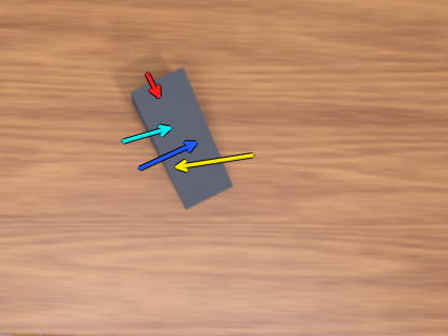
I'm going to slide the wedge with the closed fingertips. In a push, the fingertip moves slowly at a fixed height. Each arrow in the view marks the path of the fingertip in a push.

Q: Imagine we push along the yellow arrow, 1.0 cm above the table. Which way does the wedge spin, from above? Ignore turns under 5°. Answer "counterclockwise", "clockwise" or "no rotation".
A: clockwise
